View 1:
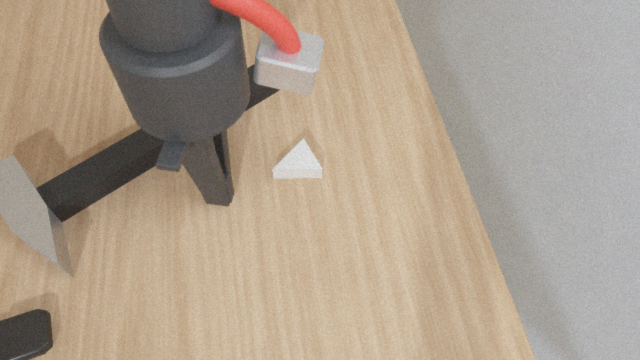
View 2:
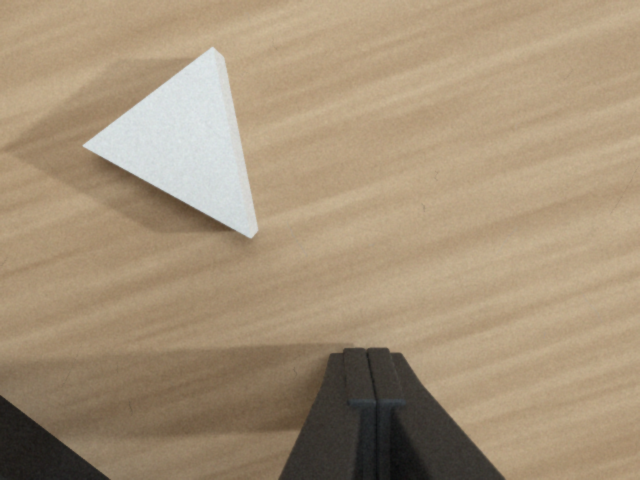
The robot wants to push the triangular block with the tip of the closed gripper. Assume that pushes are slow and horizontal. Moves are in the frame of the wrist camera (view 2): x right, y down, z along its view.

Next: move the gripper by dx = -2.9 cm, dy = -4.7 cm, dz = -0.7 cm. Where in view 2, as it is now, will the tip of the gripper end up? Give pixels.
(250, 207)

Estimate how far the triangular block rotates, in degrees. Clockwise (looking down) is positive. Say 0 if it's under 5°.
0

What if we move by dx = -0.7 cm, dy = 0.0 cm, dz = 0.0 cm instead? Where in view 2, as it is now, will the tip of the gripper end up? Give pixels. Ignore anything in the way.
(339, 390)

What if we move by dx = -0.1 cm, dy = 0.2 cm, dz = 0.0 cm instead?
(361, 397)
